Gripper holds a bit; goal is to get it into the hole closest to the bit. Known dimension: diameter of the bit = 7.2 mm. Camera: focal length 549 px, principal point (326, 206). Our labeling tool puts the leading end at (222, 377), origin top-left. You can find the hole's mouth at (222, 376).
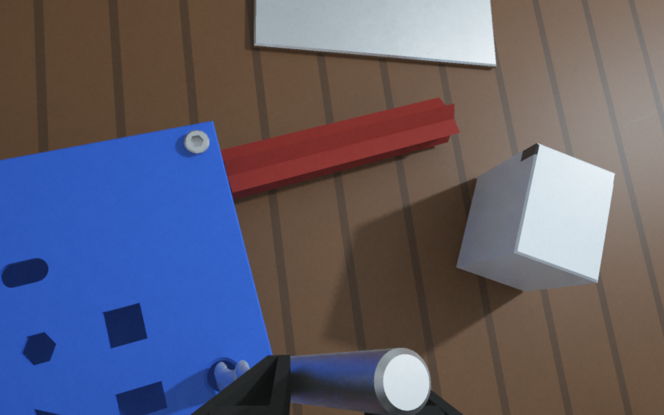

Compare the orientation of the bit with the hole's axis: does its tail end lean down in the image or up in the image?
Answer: Up

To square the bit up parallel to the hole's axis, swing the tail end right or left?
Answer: Left

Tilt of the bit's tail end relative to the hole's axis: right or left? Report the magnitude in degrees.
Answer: Right, 12.2°
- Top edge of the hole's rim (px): (223, 360)
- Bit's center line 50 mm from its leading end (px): (298, 379)
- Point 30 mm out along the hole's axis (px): (226, 389)
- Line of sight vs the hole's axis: 4.7°
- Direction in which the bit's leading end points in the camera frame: [-0.41, 0.27, 0.87]

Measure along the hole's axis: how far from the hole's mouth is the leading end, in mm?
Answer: Unclear when looking along the axis: about 0 to 4 mm. A look from the side would settle it.
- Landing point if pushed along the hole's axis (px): (222, 376)
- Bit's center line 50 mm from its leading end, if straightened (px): (230, 404)
